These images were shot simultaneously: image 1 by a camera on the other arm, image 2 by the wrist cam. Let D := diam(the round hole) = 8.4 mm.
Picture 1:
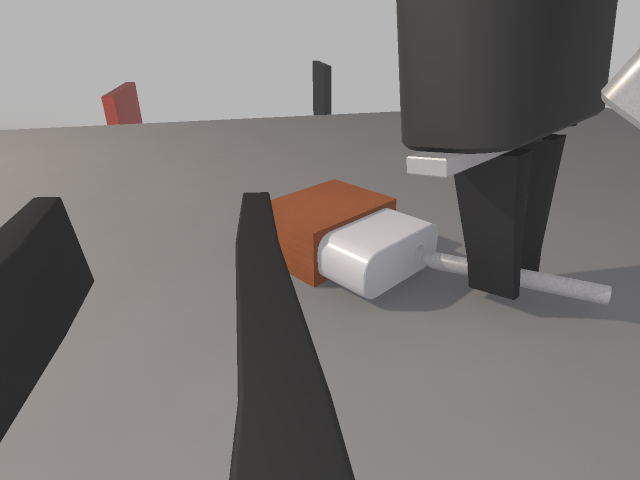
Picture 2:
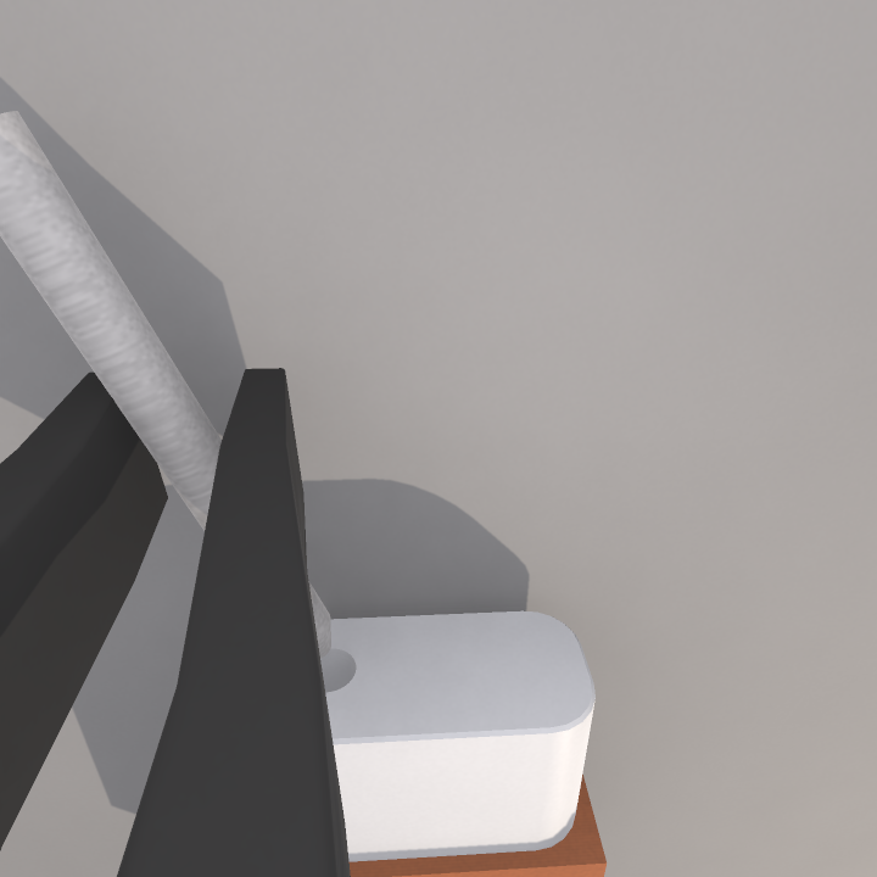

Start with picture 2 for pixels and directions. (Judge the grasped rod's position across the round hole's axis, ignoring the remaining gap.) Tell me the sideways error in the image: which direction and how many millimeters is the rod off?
Left, 0.9 mm
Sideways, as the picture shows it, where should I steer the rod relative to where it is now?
Further right
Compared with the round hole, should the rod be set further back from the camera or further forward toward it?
Further forward
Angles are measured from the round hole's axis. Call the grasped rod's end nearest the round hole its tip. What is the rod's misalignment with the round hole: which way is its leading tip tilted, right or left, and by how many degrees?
Right, 19.9 degrees
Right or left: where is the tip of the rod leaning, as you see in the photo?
right
